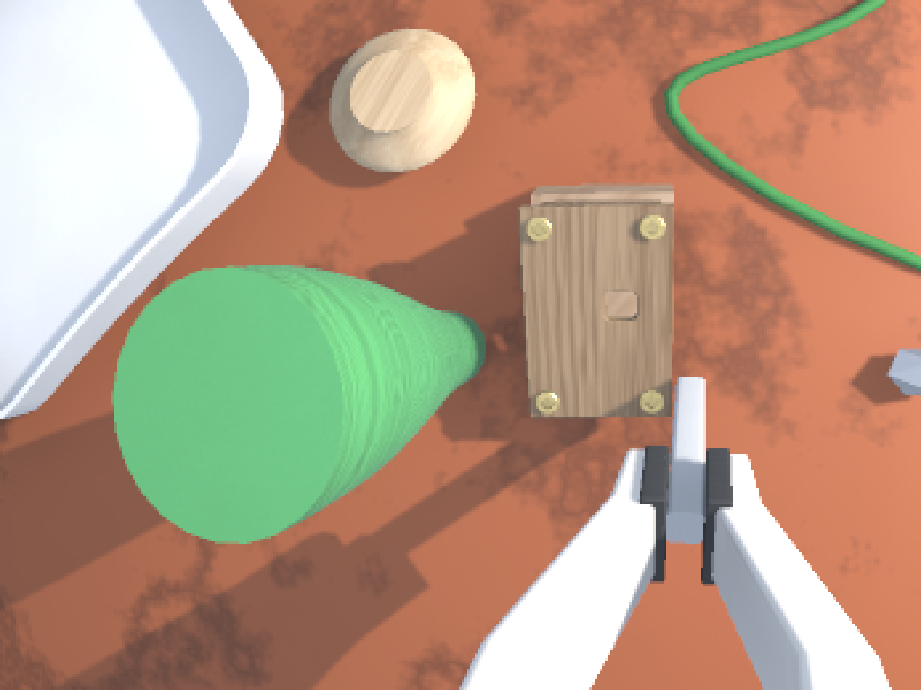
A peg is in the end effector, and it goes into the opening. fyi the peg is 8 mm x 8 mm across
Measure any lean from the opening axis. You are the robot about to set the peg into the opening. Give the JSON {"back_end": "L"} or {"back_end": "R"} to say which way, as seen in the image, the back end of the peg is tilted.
{"back_end": "L"}

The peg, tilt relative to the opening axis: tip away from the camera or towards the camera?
Towards

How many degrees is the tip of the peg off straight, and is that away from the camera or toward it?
4°, toward the camera

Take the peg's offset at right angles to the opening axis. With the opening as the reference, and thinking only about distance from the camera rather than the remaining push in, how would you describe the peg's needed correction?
Closer to the camera

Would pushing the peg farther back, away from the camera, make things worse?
Yes
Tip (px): [690, 390]
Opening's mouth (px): [620, 306]
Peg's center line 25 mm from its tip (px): [688, 433]
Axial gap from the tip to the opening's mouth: 1 mm
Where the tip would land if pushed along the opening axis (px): [690, 388]
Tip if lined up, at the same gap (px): [620, 307]
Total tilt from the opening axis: 4°
